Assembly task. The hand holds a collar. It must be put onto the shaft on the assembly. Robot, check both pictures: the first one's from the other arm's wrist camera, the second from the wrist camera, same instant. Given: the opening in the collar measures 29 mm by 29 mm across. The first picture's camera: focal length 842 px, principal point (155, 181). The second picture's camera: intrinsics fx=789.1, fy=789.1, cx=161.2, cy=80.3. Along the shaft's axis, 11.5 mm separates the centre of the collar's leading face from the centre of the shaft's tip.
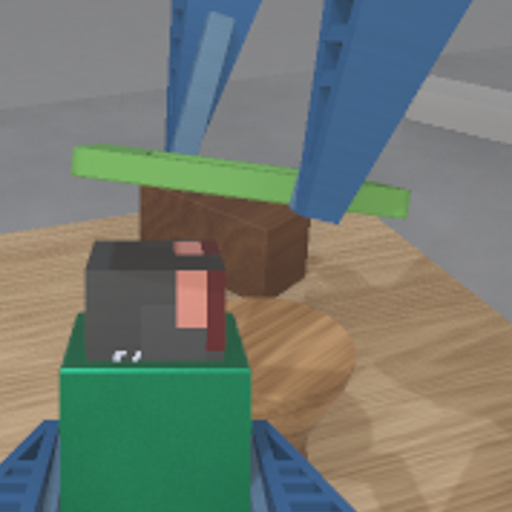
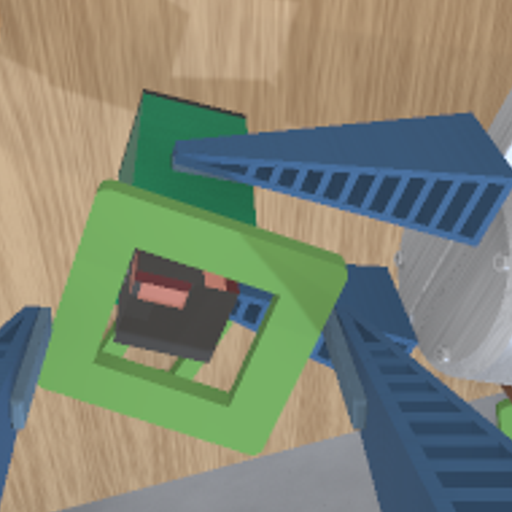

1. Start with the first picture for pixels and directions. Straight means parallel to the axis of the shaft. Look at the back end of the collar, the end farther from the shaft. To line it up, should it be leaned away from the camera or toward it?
Toward it
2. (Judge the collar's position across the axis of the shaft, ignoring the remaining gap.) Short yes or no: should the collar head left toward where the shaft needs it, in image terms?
Yes
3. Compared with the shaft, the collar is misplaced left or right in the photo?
Right
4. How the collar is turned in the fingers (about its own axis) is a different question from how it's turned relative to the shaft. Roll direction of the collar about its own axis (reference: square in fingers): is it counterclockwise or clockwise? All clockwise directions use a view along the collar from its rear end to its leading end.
Clockwise
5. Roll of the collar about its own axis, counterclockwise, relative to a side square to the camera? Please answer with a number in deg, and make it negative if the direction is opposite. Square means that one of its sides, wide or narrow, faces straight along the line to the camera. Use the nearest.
4
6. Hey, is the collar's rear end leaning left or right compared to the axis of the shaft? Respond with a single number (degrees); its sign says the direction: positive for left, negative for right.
-7
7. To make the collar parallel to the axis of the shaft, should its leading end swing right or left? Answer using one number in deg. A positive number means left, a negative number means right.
-7
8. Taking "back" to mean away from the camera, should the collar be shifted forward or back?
forward
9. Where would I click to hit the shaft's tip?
(155, 254)
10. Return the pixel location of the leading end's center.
(228, 187)
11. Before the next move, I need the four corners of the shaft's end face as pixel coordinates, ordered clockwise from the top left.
(94, 240), (215, 240), (226, 270), (84, 270)
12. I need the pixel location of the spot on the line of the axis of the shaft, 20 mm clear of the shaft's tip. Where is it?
(155, 139)
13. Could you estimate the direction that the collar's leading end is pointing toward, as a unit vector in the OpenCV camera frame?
[-0.13, 0.99, 0.06]
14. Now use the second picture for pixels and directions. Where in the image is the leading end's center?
(185, 316)
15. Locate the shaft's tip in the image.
(174, 318)
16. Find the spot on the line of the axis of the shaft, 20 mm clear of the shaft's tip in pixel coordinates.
(172, 394)
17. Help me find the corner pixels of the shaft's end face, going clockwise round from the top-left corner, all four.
(137, 270), (239, 293), (209, 363), (113, 342)
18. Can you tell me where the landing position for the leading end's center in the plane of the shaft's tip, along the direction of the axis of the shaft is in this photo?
(185, 276)
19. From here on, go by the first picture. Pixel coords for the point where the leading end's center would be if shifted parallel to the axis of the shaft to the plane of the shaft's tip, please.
(228, 252)
